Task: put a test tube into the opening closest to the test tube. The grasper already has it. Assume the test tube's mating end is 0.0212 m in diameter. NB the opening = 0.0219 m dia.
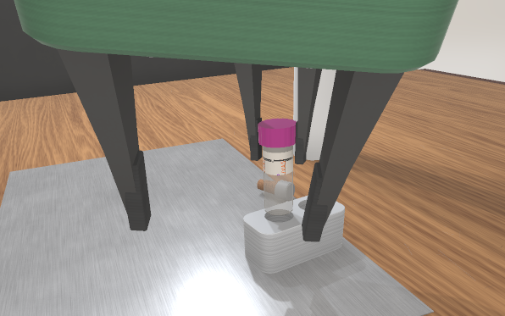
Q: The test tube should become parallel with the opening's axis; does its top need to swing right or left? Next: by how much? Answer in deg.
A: right, 1°

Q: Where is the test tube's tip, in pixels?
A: (278, 210)

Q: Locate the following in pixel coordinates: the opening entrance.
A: (279, 215)

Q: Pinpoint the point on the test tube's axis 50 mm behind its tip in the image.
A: (277, 145)

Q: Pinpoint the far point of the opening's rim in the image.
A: (279, 209)

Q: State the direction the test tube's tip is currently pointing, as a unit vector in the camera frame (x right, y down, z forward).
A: [0.06, 0.86, 0.50]

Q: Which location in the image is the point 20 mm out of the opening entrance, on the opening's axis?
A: (278, 191)

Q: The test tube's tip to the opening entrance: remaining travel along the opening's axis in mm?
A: 4.7 mm

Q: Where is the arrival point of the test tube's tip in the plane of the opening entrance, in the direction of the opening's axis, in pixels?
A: (278, 215)

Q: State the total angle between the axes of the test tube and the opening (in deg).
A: 1°
